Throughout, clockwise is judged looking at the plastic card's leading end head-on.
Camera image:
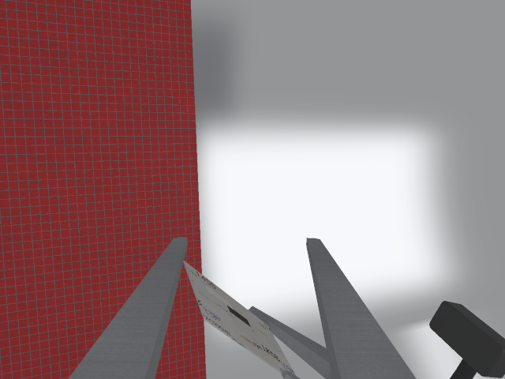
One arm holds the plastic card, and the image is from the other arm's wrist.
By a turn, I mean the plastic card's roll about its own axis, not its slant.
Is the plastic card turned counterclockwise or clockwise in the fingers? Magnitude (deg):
0.0°
